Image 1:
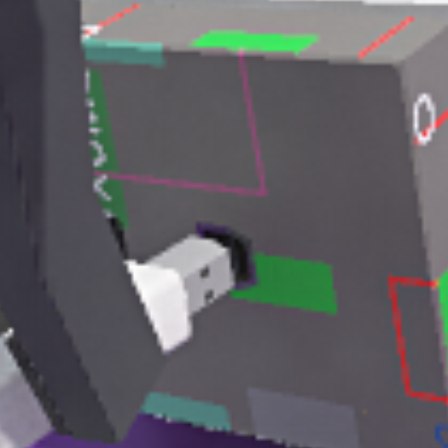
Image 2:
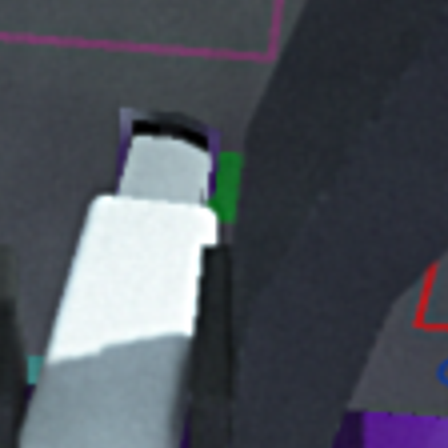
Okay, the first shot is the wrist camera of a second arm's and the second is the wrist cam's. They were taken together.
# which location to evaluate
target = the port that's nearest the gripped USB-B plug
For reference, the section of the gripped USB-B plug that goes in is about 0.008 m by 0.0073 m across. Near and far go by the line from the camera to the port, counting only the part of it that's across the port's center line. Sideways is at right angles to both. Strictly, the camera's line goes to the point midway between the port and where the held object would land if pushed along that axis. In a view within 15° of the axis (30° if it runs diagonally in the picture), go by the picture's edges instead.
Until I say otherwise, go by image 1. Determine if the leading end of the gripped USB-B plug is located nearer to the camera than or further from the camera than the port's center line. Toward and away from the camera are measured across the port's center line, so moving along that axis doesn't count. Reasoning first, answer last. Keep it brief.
Image 1: tip at [213, 264], port at [227, 258]
Image 2: tip at [171, 176], port at [168, 160]
Let g be the gap along the axis, d the offset away from image 1's camera, and s the offset downward in image 1
s ≈ -0.6 mm
In image 1 it looks 2.2 mm out along the axis: 0.72 g + 0.7 d = 2.2
In image 2 it looks 0.4 mm across the axis (right is positive): -0.79 d + 0.62 s = 0.4
Solving: g = 4.0 mm, d = -1.0 mm
Final answer: Nearer
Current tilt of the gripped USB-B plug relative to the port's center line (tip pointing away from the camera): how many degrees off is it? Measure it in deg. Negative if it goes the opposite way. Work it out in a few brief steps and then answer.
If it were straight, the gripped USB-B plug would be seen about 46° from end-on
It's seen about 49° from end-on
Its back end leans 49 - 46 = 3° further from the camera, so its tip points nearer to the camera
Final answer: -3
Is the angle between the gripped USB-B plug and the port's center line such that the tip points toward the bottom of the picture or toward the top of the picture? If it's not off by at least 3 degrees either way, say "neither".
Down
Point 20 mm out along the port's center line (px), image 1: [146, 325]
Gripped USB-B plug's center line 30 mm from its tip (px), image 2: [120, 375]
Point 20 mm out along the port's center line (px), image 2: [155, 295]
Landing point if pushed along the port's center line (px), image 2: [173, 150]
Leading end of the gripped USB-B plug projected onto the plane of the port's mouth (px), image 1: [229, 251]
